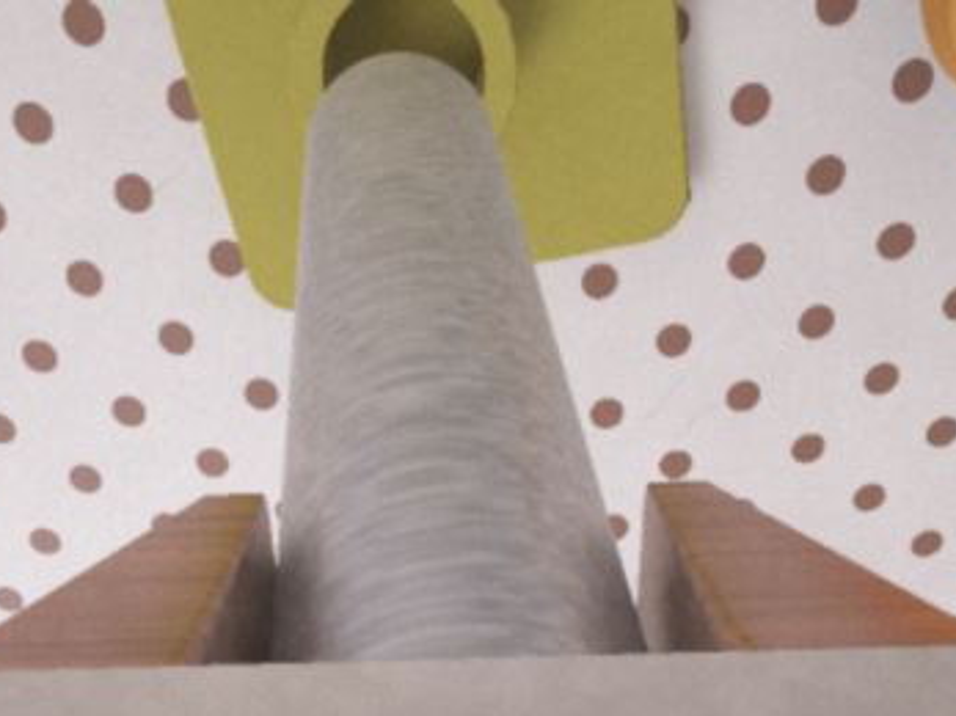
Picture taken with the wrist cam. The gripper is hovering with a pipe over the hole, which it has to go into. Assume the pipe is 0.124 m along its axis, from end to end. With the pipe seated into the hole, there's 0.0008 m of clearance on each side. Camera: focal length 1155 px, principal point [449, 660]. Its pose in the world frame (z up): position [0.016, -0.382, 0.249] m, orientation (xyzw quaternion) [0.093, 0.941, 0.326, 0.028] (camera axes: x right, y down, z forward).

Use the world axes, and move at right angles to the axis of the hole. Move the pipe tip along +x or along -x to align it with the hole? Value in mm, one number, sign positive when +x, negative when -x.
0.5

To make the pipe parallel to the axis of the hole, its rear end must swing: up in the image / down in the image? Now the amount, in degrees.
3.8° up

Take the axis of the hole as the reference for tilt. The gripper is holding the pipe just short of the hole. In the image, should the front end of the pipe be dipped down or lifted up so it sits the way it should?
down

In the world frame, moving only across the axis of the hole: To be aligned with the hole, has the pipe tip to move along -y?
yes

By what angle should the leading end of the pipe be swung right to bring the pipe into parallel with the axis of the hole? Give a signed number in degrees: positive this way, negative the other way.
3.4

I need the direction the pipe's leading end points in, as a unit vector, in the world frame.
[0.04, -0.08, -1.00]

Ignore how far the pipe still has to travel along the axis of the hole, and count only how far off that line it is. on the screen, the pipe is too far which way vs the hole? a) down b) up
a

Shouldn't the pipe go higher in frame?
Yes

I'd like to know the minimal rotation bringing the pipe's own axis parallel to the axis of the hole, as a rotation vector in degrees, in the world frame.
[4, 3, 0]
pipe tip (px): [401, 155]
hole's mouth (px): [403, 76]
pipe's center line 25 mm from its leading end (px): [409, 224]
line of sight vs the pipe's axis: 18.4°

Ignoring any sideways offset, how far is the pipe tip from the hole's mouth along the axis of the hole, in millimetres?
Unclear when looking along the axis: roughly 32 to 55 mm. A side view would help.
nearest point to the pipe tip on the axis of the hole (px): [396, 149]
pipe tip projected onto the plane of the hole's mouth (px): [407, 82]
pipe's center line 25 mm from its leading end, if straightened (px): [396, 211]
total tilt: 5.1°
